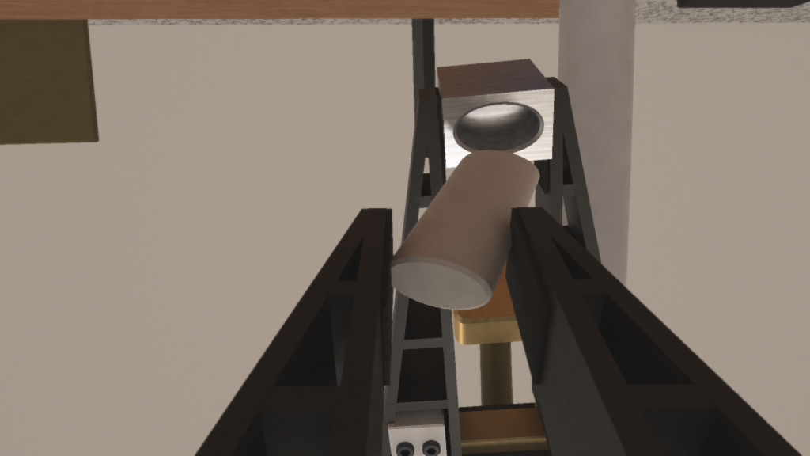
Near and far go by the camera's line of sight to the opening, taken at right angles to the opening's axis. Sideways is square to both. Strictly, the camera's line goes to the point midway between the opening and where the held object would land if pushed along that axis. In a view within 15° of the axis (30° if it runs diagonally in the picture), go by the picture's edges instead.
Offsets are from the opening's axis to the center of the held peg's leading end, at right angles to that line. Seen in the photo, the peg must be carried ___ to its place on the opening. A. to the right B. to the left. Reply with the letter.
A
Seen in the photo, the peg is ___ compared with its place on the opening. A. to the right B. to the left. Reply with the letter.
B
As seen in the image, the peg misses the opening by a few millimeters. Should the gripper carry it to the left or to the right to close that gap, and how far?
To the right, 3.0 mm
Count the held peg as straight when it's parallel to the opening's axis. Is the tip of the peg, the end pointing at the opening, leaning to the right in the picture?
Yes
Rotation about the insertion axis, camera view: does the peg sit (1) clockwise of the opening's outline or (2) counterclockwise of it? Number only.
1
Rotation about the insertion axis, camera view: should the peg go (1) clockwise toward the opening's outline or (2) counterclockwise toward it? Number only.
2
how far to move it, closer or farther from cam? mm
closer, 3.6 mm
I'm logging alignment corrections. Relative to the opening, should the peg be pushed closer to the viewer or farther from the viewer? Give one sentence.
It should be pushed closer to the viewer.
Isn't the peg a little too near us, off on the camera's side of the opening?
No
